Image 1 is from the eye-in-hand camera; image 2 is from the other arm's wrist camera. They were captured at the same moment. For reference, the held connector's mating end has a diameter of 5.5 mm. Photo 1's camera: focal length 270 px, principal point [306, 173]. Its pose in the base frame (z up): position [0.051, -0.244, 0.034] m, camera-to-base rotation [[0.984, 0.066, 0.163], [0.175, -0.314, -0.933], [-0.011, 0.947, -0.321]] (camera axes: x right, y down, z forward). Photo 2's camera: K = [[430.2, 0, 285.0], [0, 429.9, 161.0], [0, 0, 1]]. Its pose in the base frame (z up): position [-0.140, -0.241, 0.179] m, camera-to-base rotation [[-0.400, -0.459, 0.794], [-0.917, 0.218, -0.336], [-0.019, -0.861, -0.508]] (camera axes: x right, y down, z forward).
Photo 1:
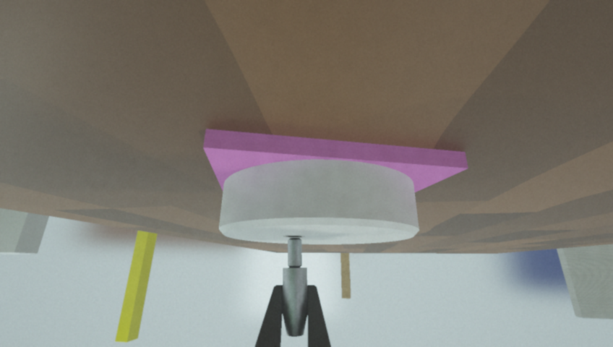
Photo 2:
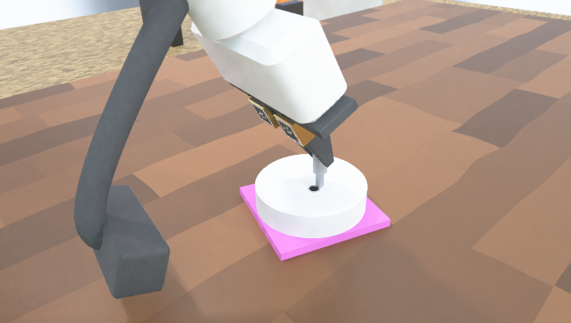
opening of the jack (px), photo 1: [294, 236]
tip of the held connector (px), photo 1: [294, 238]
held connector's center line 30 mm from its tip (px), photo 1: [295, 323]
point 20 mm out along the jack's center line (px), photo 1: [292, 294]
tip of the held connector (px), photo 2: [319, 185]
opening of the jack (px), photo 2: [313, 188]
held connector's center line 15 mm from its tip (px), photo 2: [320, 165]
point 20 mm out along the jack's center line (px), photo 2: [314, 161]
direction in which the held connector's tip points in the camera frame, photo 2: [0.02, 0.88, 0.48]
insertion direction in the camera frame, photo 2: [0.02, 0.86, 0.51]
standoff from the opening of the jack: 0 mm
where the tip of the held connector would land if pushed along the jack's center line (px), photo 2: [319, 186]
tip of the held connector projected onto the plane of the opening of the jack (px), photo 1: [294, 237]

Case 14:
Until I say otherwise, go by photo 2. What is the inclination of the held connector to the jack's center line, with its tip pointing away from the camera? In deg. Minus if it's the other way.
-1.9

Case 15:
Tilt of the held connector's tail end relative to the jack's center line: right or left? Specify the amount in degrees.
left, 0.3°

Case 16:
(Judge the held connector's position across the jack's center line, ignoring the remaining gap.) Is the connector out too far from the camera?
Yes

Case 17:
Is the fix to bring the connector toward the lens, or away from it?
Toward the lens, 3 mm.
